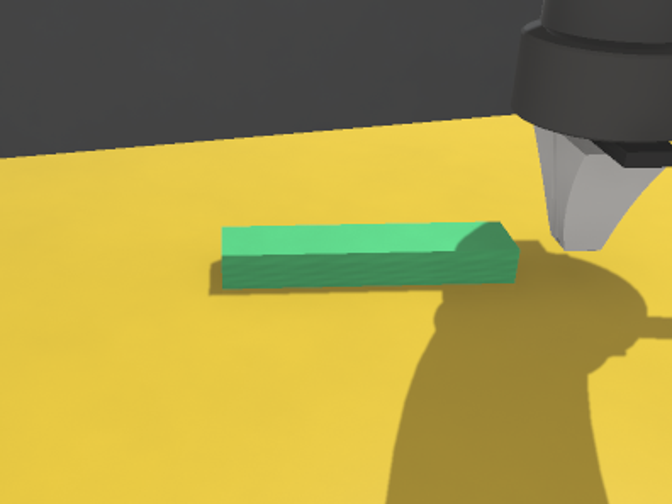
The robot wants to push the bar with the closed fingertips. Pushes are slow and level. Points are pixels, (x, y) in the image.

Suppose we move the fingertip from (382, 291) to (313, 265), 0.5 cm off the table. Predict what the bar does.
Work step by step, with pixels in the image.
In the image, it goes mostly left.
The center of mass is at (365, 254). Projected to the push's height, it's at (364, 260).
The push's line passes below the center of mass.
Pushing left, below the center of mass, turns it clockwise.
Answer: It slides, and turns clockwise by about 10° (seen from above).
